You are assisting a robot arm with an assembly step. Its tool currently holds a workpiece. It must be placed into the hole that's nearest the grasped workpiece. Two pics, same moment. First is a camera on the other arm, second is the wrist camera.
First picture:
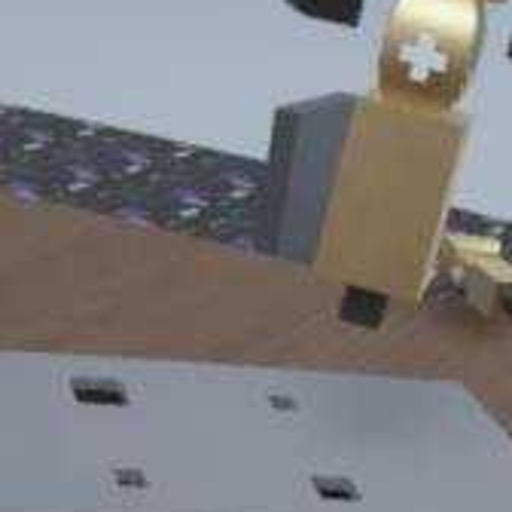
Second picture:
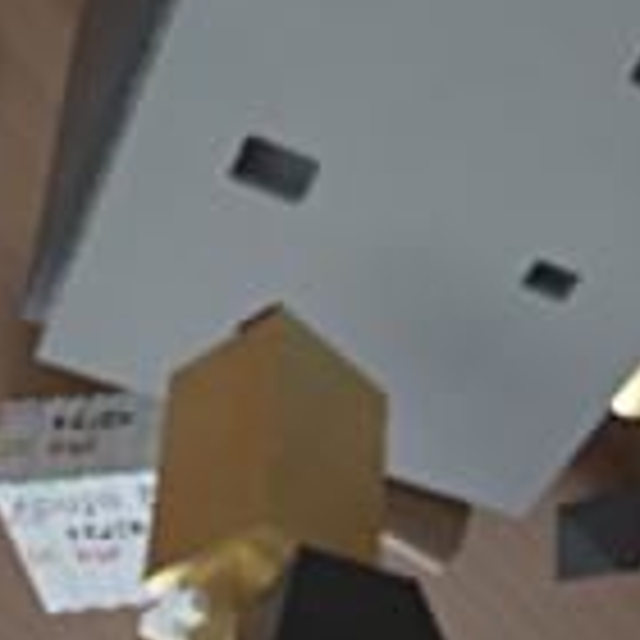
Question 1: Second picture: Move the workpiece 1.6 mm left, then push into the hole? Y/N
No. Tilt the workpiece's rear end 4° to the near side, pivoting on its tip. Turn it 25° counterclockwise, as seen from its rear end. Then make that move, and slide it straight in.
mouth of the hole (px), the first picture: (335, 488)
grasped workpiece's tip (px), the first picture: (361, 319)
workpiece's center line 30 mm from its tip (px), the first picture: (423, 85)
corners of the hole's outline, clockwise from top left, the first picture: (307, 475), (348, 477), (364, 501), (322, 499)
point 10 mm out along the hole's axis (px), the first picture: (348, 415)
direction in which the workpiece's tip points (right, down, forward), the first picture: [-0.24, 0.89, 0.39]
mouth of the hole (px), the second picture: (274, 170)
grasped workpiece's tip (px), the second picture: (284, 336)
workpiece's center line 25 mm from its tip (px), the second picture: (263, 569)
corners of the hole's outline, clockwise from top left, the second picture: (248, 132), (323, 162), (300, 206), (226, 177)
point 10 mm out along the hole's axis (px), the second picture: (270, 238)
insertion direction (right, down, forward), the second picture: [-0.04, -0.81, 0.58]
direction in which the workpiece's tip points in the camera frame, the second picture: [0.00, -0.85, 0.53]
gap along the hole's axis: 22.2 mm
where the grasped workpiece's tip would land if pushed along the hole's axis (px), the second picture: (292, 176)
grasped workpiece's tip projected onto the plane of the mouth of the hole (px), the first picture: (331, 482)
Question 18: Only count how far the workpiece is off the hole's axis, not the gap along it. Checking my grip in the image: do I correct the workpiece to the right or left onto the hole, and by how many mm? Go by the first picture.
Right, 0.6 mm
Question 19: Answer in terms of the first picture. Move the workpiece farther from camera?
No
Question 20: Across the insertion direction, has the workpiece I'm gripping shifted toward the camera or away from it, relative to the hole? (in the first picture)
It has shifted away from the camera.
